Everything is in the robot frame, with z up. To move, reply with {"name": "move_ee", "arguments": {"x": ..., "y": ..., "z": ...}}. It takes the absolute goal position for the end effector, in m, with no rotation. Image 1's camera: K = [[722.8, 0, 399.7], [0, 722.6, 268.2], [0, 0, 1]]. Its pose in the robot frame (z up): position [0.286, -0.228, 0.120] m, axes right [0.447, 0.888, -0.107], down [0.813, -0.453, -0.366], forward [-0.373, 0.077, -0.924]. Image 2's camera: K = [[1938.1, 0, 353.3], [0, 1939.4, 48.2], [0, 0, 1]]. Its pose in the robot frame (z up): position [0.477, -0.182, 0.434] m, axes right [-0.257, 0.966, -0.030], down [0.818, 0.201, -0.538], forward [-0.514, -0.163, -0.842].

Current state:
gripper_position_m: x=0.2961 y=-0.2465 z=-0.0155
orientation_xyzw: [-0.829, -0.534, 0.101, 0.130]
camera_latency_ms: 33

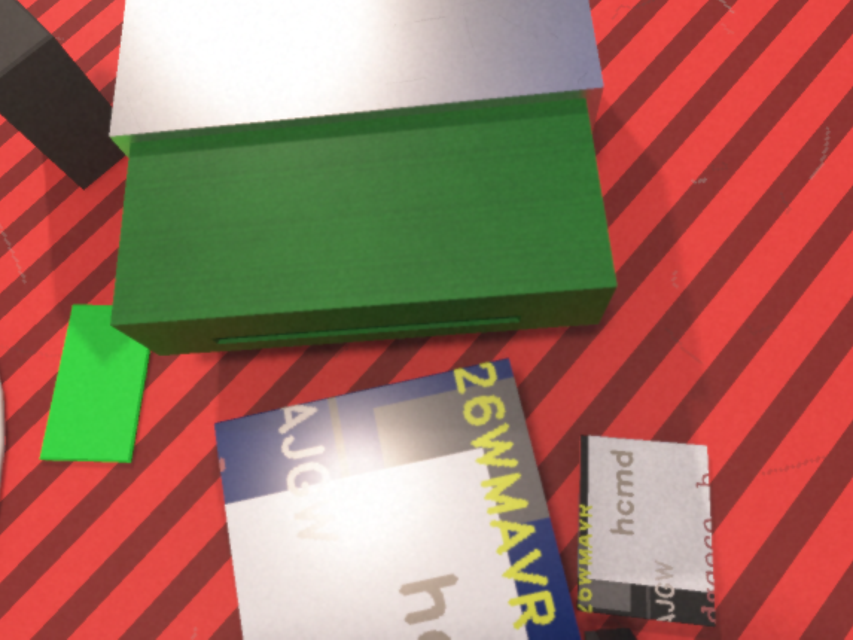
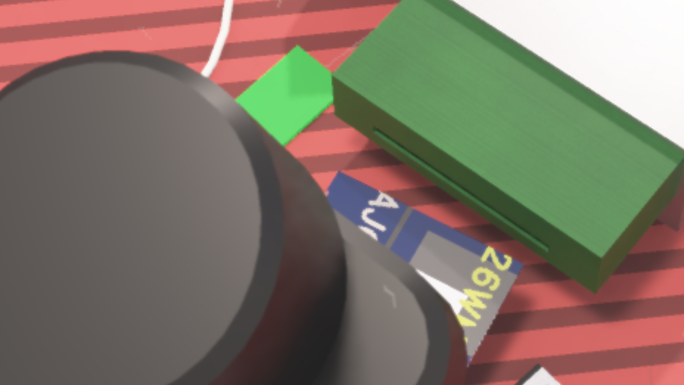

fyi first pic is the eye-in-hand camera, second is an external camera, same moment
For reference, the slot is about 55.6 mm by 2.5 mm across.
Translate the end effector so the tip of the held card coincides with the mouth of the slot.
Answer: {"name": "move_ee", "arguments": {"x": 0.2866, "y": -0.2411, "z": -0.0146}}
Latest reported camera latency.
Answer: 33 ms
